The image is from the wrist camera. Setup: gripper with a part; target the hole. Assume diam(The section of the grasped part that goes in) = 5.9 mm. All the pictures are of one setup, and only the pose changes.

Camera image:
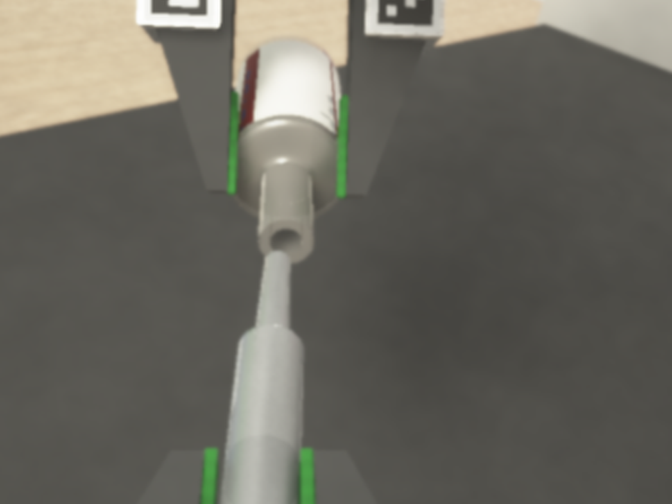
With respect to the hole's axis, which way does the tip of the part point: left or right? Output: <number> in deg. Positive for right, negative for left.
2
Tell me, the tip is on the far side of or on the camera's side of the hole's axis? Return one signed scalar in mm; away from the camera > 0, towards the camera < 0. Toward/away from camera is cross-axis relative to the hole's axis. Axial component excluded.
-3.1

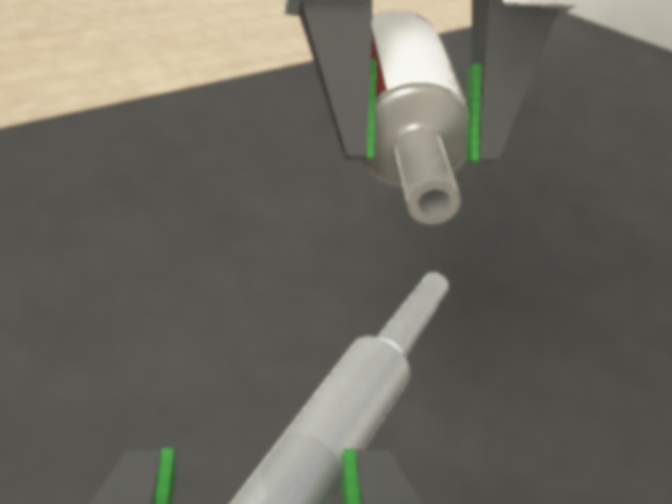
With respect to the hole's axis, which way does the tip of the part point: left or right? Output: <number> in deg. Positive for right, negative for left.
29

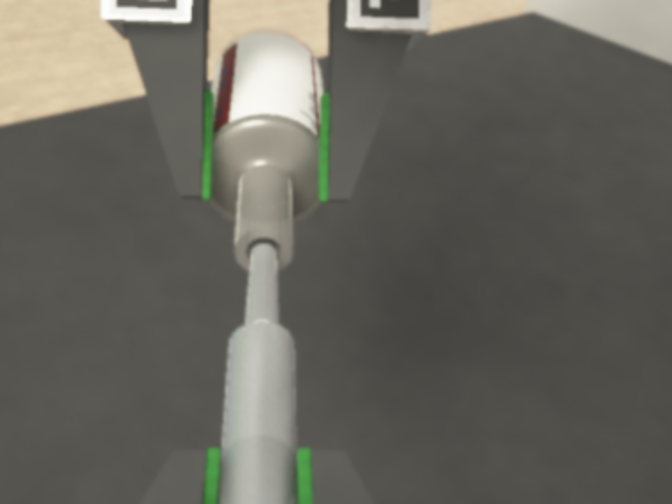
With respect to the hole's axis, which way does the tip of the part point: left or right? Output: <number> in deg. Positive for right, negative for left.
0
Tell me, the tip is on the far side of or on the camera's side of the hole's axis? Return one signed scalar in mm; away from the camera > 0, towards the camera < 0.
0.0

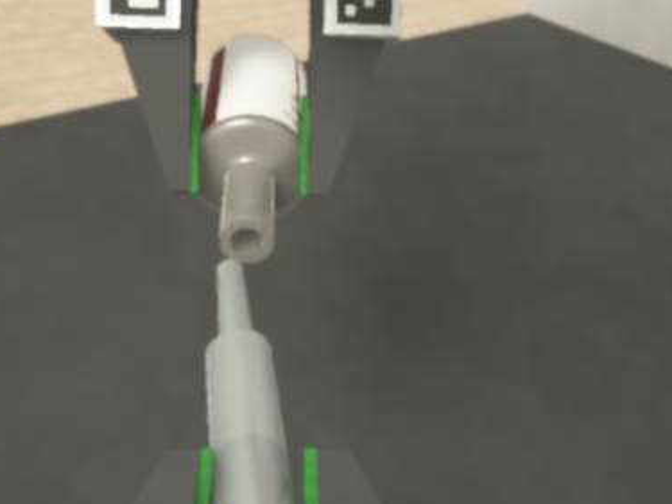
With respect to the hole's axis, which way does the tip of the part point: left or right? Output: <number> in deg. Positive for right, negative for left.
-6
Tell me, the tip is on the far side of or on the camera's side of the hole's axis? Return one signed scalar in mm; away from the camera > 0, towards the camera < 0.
-2.3

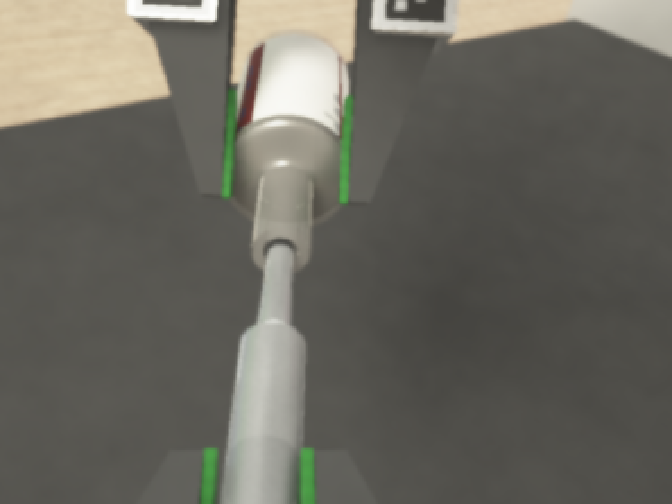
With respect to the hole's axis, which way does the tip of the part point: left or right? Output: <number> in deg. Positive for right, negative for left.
0
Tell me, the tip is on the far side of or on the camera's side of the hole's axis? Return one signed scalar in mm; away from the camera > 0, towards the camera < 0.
0.4

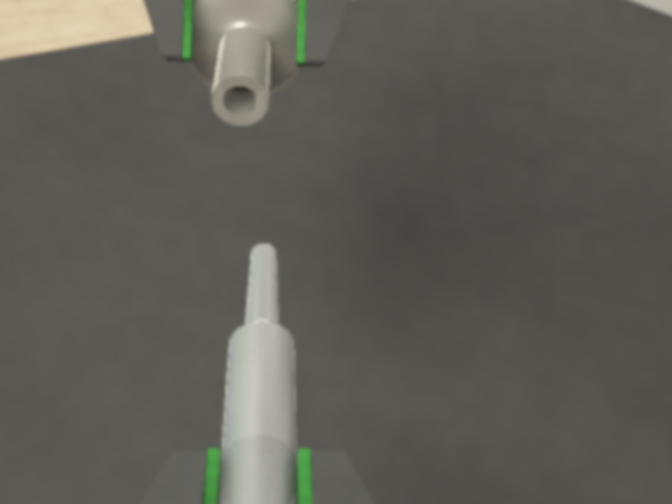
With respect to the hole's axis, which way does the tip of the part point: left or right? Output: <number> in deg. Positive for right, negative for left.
0
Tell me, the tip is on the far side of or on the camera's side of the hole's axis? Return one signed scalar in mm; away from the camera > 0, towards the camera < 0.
20.1

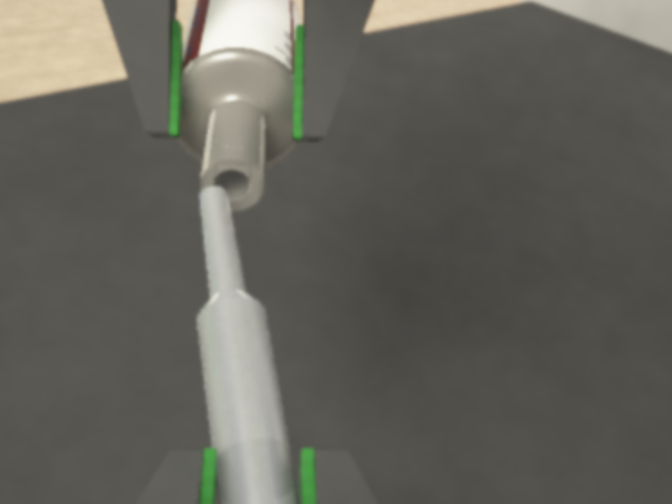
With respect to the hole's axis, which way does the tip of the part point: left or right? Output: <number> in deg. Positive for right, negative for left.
-11

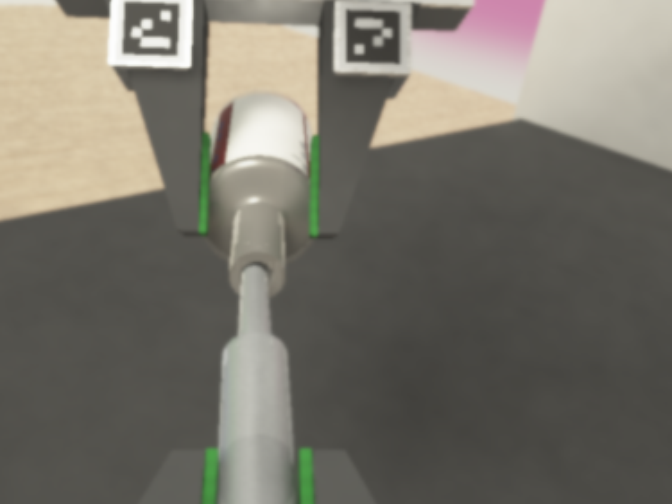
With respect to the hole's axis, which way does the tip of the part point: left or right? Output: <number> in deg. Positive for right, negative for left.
-2
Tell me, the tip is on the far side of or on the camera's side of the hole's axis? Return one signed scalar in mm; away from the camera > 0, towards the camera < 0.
-3.1
